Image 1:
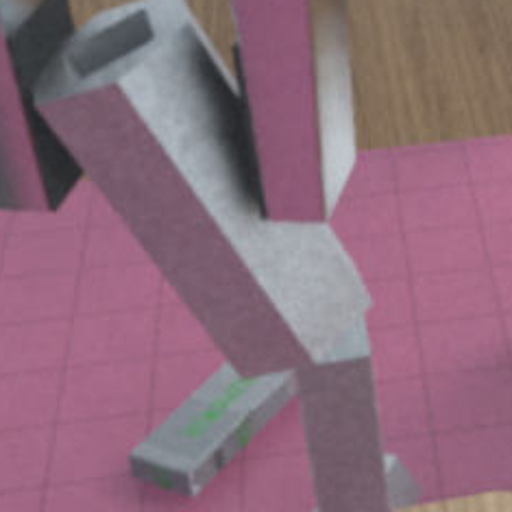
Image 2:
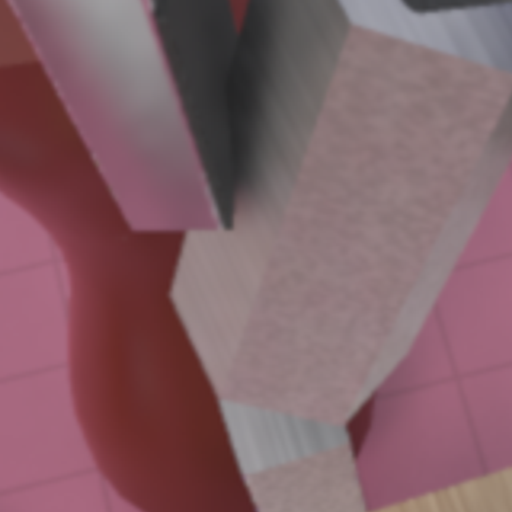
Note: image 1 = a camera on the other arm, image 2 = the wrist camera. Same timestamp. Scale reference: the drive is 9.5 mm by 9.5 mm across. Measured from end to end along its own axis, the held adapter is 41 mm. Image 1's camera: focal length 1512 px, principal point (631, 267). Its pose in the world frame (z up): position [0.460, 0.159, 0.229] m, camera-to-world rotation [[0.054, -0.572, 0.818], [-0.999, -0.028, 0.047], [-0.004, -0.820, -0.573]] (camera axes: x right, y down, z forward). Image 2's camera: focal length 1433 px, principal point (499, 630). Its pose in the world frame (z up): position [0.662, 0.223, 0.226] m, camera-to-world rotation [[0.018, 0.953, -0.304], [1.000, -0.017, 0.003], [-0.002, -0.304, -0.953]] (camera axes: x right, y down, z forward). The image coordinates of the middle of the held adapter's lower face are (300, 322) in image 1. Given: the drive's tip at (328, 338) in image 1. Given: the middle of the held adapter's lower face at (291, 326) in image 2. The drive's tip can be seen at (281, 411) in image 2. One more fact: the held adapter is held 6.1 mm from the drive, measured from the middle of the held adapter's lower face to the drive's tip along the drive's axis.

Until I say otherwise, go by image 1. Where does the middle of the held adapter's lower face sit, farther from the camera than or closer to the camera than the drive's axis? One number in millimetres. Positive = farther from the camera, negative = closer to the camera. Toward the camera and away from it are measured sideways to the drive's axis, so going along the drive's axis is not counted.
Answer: -4
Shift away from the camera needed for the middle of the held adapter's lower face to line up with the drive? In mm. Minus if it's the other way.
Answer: 4
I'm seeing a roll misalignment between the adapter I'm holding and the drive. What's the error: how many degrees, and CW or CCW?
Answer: 8° CCW
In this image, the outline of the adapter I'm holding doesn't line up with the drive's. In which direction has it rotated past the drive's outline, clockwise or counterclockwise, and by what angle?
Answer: Counterclockwise, 8°.
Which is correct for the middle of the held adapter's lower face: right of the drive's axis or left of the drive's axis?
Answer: left
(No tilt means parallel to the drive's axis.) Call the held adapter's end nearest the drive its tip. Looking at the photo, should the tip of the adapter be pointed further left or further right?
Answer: It should be pointed further left.
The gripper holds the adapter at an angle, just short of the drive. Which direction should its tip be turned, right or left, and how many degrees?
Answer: Left, 21 degrees
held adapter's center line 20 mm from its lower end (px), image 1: (212, 196)
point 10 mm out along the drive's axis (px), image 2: (262, 355)
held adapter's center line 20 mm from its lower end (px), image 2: (353, 170)
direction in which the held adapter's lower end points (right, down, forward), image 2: [-0.35, 0.38, 0.86]
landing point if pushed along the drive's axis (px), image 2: (300, 362)
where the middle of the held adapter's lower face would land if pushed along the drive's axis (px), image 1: (307, 362)
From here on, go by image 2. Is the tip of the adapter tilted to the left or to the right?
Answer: The tip is tilted to the left.
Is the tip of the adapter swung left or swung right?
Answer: It's swung left.
